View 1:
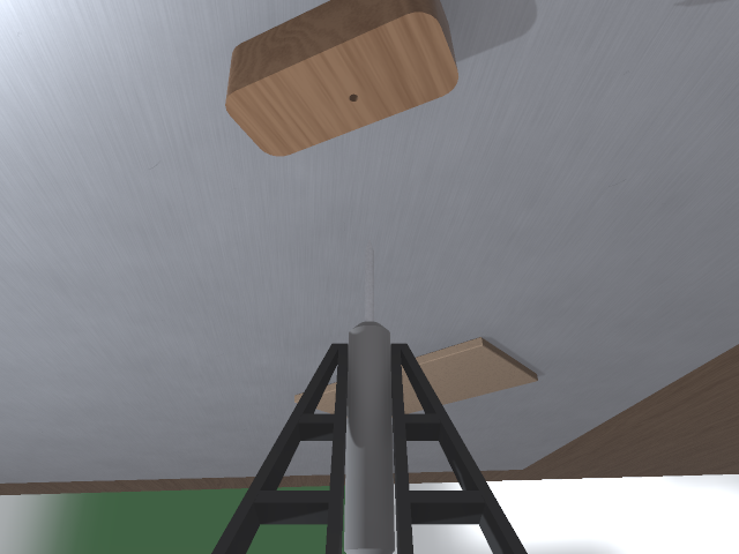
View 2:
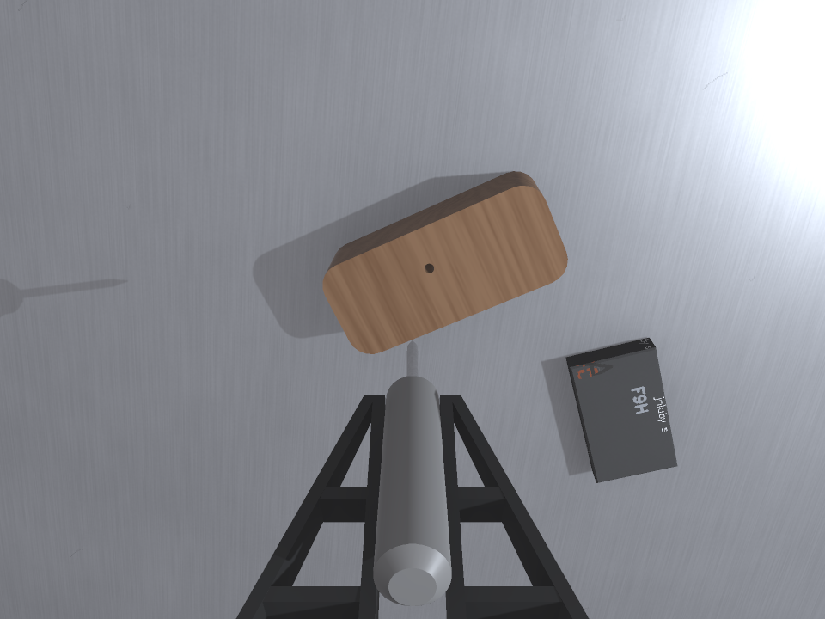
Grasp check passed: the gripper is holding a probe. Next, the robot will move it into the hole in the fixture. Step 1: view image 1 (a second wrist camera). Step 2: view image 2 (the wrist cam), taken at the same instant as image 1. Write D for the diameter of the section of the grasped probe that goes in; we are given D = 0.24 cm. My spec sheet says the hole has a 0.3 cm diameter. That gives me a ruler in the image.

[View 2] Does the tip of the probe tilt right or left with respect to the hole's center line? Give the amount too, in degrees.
3° left
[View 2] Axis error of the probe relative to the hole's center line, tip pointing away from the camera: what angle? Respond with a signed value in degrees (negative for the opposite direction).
0
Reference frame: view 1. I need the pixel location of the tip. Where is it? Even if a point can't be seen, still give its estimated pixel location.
(369, 240)
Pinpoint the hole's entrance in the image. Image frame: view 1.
(353, 98)
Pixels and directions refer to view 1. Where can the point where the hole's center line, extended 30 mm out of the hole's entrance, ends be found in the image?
(356, 169)
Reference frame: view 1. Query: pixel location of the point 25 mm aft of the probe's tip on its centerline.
(369, 325)
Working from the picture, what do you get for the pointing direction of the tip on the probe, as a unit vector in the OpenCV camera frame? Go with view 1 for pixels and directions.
[0.00, -0.86, 0.51]
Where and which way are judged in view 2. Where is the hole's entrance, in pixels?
(429, 268)
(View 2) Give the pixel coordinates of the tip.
(412, 341)
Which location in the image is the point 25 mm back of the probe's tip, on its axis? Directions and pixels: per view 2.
(412, 393)
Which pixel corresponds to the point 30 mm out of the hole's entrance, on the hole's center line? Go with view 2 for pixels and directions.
(426, 304)
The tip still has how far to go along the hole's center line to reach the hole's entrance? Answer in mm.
54.5 mm
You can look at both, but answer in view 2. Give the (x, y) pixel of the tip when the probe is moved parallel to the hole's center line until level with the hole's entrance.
(420, 267)
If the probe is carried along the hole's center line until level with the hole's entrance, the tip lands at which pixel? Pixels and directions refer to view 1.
(361, 98)
